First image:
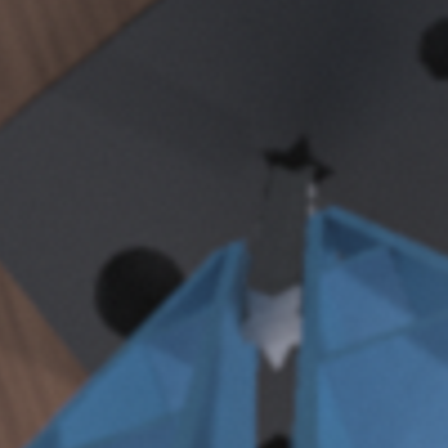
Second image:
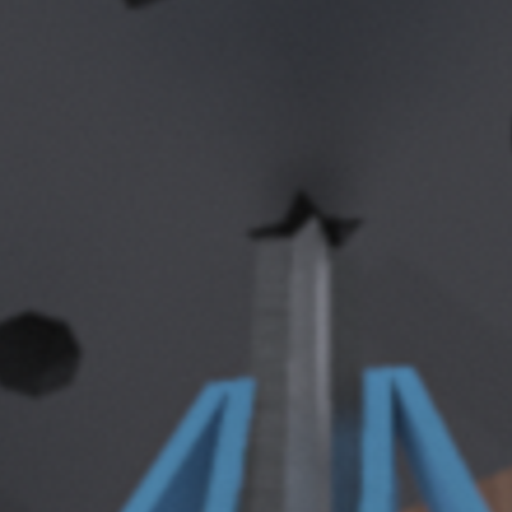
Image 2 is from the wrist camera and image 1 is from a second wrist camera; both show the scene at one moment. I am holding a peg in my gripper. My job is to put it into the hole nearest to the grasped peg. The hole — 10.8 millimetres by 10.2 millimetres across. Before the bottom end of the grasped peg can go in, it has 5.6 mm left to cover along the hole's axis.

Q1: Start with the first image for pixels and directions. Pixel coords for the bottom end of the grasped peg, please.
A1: (296, 192)
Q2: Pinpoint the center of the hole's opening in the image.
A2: (294, 173)
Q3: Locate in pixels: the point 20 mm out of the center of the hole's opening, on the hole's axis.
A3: (288, 213)
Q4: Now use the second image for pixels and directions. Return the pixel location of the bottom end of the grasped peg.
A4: (304, 263)
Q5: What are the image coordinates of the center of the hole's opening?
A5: (306, 243)
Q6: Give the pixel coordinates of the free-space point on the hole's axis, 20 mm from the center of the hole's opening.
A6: (303, 372)
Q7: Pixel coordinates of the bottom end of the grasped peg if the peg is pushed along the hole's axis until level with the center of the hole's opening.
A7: (305, 231)
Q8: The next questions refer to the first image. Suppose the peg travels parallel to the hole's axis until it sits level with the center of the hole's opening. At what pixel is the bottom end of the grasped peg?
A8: (297, 181)
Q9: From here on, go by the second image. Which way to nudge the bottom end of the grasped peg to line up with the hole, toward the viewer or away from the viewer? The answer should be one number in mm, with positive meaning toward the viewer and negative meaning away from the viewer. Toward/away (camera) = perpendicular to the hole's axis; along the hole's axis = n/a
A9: -1.2
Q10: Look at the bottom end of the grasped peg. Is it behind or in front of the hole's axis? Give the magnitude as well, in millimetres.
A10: 1.2 mm in front
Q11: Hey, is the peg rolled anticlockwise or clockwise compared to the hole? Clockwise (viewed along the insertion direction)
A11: Clockwise
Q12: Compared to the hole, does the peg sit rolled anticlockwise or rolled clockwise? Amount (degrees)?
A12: 18 degrees clockwise
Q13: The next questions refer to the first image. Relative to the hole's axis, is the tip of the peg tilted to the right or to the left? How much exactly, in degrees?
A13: 0 degrees
